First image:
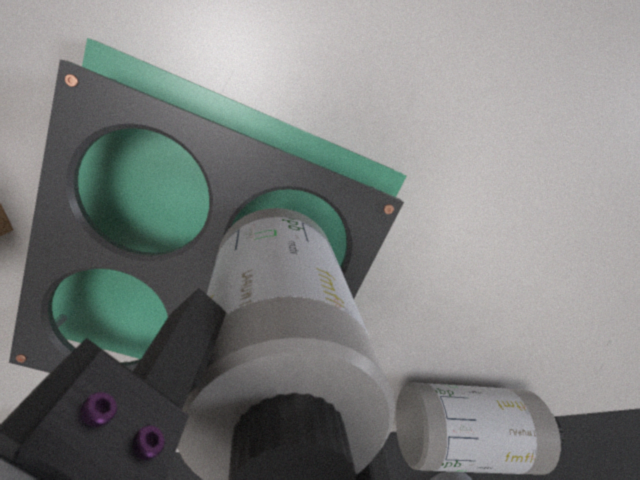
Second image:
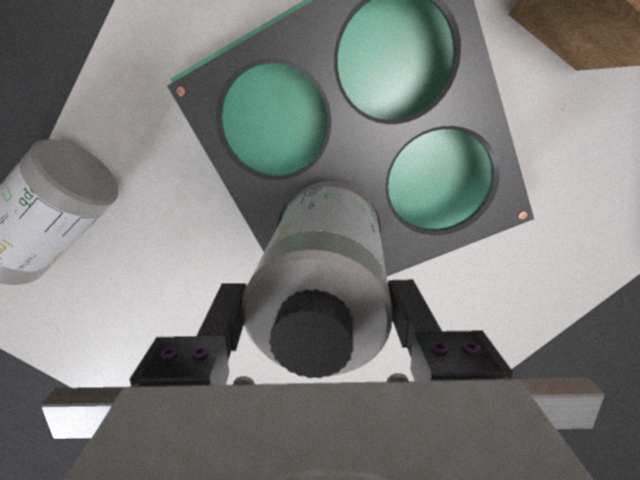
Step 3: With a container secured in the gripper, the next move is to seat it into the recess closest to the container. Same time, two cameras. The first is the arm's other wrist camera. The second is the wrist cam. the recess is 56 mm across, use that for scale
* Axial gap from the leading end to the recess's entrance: 0.004 m
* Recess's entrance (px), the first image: (288,249)
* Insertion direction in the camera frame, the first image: [-0.07, -0.36, 0.93]
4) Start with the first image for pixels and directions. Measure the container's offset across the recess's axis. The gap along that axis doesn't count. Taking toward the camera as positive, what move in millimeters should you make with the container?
4 mm
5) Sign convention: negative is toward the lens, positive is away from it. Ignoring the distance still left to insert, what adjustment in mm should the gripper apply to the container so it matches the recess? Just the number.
-4
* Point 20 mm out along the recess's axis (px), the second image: (328,246)
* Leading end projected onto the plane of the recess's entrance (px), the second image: (331,222)
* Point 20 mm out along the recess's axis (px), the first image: (288,268)
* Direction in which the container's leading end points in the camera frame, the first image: [-0.13, -0.39, 0.91]
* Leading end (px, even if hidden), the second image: (331,224)
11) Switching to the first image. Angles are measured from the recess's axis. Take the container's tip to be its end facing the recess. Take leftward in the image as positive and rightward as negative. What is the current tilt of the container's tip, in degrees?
3°
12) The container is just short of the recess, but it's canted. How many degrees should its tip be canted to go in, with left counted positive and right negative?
-3°
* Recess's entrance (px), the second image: (328,232)
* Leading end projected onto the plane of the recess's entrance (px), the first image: (275,256)
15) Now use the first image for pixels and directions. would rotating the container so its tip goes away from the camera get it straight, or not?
yes
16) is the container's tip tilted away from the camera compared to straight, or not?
no
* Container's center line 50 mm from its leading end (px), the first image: (280,328)
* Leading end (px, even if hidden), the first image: (275,260)
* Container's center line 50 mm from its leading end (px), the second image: (324,266)
